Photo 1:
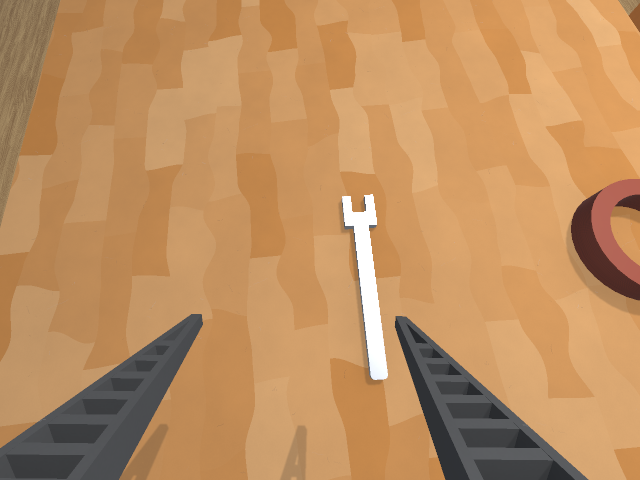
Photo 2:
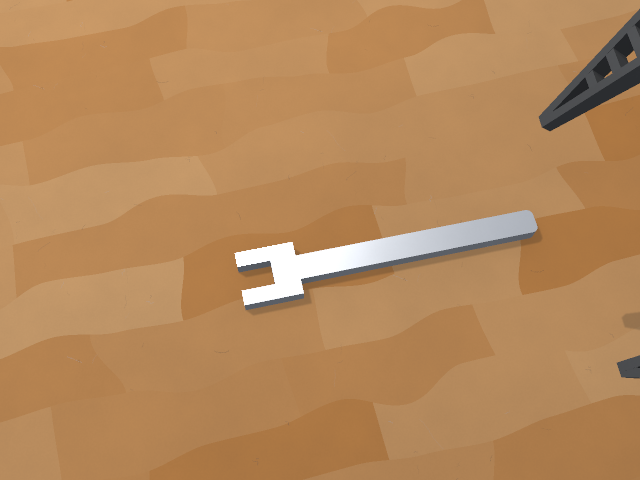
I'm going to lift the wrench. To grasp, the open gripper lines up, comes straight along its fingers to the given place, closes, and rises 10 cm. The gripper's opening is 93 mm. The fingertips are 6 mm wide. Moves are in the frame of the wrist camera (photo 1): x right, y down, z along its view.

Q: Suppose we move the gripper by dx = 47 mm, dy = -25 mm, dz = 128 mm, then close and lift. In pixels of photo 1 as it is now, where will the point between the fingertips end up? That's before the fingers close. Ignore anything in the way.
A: (362, 255)

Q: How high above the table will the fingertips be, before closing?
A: 7 mm

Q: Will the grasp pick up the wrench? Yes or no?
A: Yes

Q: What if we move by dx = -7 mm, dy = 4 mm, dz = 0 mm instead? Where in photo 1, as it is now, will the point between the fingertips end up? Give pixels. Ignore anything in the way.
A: (284, 328)

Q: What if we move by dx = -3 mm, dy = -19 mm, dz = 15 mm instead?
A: (294, 277)
